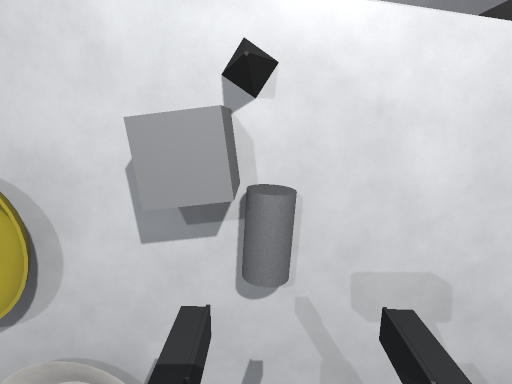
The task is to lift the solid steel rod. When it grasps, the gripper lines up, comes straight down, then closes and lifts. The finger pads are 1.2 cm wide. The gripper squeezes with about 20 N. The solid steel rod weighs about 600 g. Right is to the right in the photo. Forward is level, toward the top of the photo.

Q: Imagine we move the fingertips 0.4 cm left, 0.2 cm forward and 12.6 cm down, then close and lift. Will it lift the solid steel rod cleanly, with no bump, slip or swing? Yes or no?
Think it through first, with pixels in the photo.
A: Open fingertips: (234, 207) and (309, 208)
Their height above the table: 3.1 cm
Way in: clear.
The fingers overlap it by 0.7 cm from their tips.
They meet a corner or a slope.
That's too steep for friction to hold.
Answer: No
